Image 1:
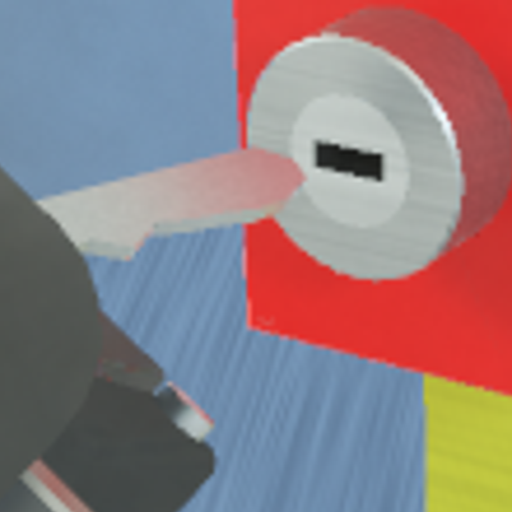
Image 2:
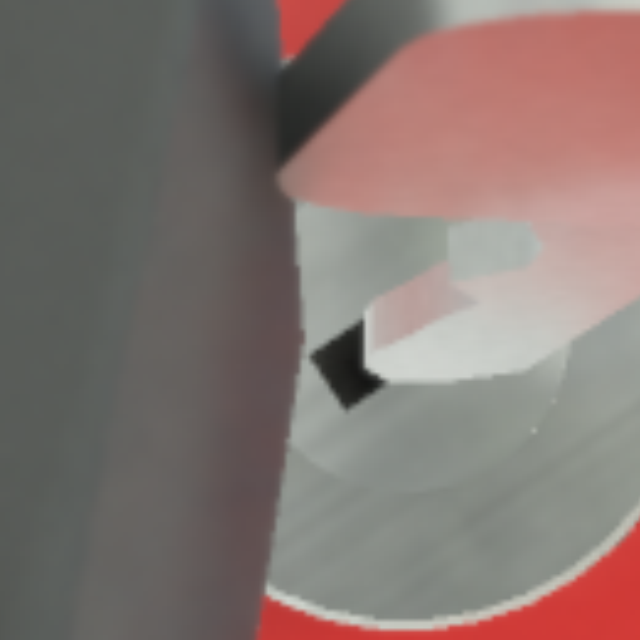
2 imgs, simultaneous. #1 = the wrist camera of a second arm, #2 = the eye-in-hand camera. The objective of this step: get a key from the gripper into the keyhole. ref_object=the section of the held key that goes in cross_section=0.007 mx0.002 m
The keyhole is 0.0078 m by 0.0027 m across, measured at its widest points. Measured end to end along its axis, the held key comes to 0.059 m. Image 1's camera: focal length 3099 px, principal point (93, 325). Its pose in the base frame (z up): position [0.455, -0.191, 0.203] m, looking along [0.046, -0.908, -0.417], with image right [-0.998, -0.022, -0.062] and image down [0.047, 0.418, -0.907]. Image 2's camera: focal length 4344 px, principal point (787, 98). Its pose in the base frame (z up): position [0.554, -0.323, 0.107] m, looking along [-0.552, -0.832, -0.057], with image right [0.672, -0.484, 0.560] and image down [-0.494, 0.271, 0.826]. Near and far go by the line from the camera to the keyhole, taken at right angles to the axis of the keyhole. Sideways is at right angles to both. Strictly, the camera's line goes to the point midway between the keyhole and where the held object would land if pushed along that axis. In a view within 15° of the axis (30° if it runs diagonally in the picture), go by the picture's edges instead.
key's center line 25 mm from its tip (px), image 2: (589, 229)
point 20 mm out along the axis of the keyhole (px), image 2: (366, 314)
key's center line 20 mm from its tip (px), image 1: (111, 223)
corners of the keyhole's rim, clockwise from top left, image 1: (314, 139), (384, 154), (385, 182), (315, 167)
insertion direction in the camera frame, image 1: [0.62, -0.36, 0.70]
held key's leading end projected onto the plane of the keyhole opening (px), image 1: (348, 146)
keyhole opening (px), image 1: (349, 160)
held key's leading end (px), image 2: (413, 355)
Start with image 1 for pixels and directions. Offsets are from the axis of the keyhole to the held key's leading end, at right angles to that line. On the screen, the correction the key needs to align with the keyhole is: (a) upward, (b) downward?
(b) downward
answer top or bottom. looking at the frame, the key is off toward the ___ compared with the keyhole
top
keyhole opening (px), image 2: (407, 329)
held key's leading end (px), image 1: (297, 175)
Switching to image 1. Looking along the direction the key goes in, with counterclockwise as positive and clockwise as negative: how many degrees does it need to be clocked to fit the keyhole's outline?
34°
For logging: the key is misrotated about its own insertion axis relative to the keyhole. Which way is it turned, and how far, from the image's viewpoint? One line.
clockwise 34 degrees
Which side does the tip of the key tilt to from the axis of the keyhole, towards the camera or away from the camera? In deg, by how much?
towards, 14 deg
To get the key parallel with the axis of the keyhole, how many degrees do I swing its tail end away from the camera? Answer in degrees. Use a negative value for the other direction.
-14
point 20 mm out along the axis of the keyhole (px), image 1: (222, 235)
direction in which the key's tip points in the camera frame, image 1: [0.84, -0.23, 0.49]
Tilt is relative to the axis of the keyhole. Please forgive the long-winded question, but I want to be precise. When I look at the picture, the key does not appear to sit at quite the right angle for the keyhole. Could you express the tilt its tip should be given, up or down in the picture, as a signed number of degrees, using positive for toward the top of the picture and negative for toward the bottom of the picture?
+13°
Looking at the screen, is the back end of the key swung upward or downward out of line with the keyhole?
upward
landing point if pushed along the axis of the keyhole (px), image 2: (428, 359)
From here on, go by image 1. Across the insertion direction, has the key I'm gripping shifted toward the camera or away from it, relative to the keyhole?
It has shifted toward the camera.
